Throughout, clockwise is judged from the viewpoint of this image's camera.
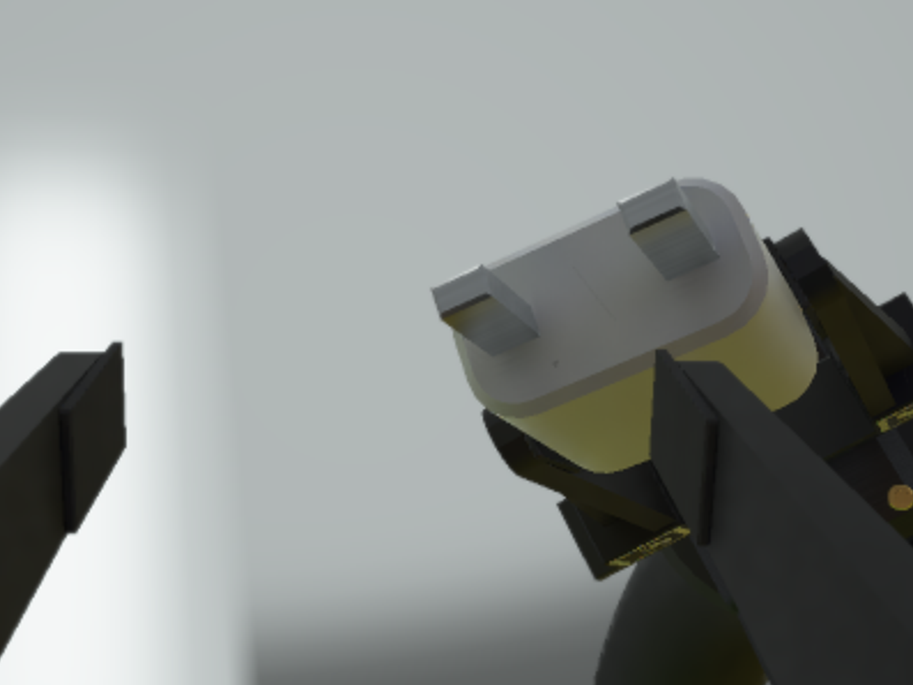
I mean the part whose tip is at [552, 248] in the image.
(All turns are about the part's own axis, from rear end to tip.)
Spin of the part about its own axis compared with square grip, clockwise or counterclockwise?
clockwise
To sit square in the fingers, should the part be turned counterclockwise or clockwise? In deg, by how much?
7° counterclockwise
